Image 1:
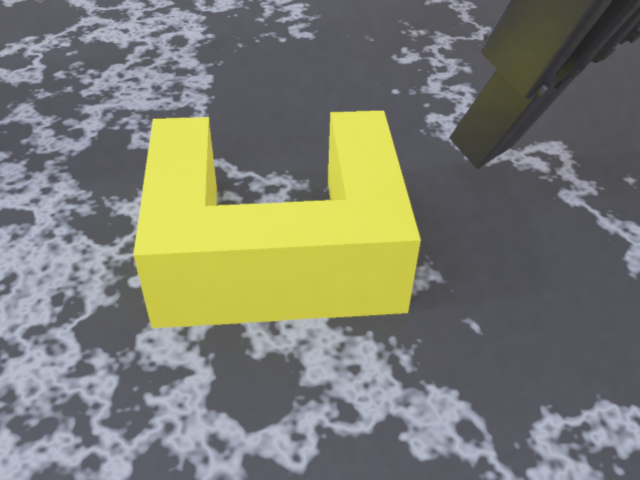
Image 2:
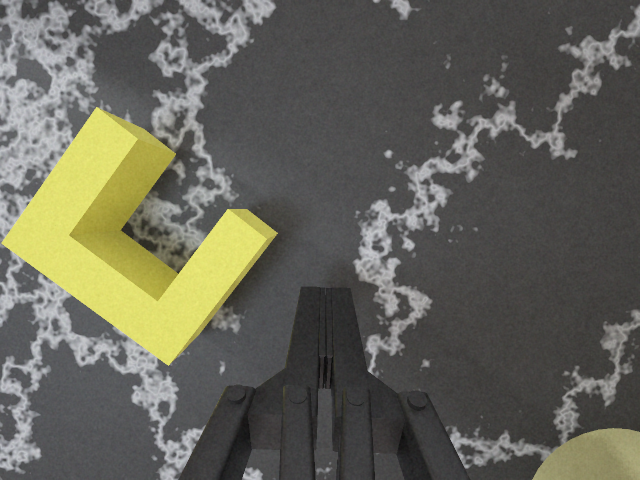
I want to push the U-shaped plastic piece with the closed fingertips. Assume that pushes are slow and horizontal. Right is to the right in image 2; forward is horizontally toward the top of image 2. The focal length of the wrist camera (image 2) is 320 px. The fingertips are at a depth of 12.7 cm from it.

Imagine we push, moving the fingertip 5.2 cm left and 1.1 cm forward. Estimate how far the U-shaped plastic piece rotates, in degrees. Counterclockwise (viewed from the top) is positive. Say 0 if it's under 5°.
0
